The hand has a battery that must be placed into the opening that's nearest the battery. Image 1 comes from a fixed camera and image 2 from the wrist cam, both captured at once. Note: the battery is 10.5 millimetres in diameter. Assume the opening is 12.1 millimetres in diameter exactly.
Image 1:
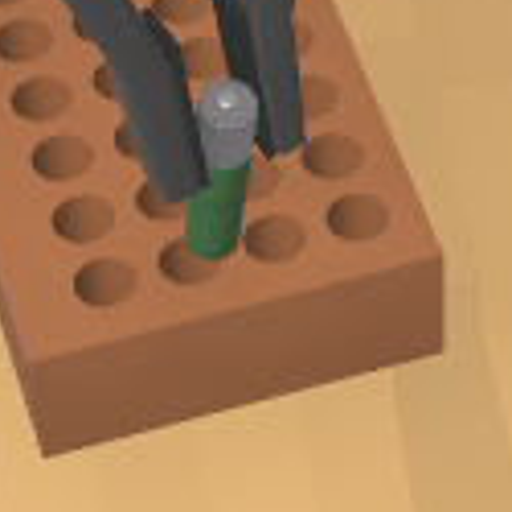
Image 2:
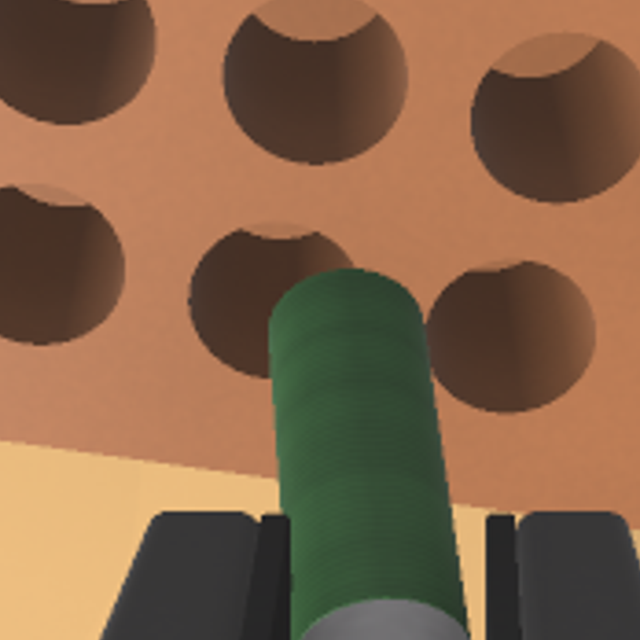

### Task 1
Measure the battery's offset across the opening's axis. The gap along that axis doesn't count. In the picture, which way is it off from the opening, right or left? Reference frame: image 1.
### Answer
right
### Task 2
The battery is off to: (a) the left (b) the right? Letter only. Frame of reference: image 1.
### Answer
b
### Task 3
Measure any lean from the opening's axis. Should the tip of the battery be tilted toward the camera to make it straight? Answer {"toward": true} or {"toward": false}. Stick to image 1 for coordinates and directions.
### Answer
{"toward": true}
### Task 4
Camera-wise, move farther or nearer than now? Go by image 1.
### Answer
Nearer
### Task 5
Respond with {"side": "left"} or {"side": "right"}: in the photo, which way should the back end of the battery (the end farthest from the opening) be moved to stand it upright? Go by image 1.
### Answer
{"side": "left"}
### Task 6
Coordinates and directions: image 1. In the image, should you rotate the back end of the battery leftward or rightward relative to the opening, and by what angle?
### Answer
Leftward, 6.9°
